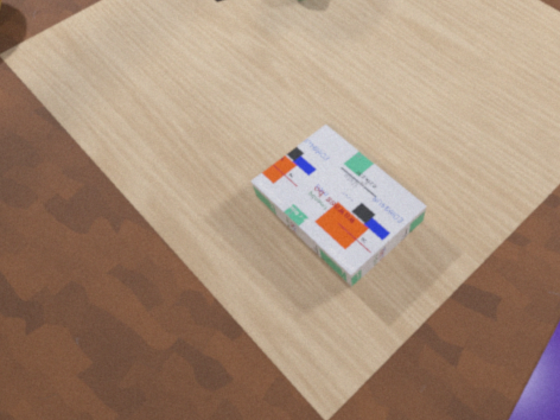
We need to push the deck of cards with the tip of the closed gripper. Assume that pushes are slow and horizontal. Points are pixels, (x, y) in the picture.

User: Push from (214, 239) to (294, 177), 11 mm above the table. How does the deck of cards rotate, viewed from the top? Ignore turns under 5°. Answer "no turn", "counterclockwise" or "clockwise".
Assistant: clockwise
